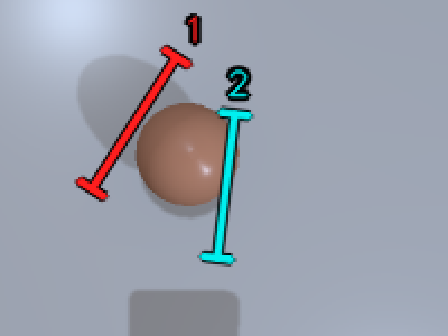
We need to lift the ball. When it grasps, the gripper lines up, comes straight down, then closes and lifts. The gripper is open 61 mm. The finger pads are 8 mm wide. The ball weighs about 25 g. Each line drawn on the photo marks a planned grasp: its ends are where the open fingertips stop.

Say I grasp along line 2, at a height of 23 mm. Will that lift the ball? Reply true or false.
false
